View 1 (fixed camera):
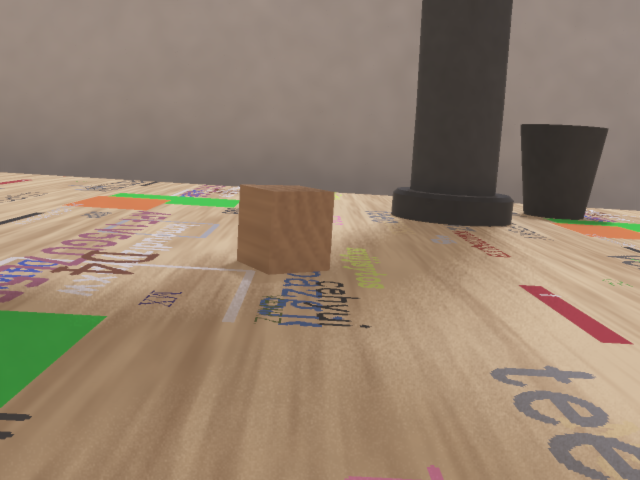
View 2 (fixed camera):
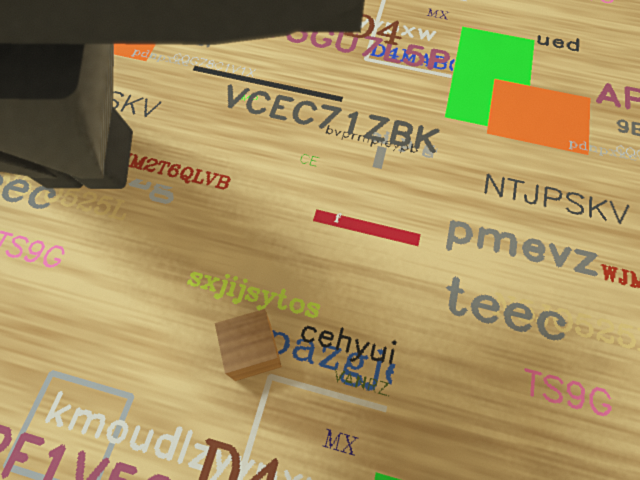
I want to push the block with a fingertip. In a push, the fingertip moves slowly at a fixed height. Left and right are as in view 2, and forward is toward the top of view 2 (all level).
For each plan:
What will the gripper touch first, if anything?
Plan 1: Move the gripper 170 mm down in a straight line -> The block
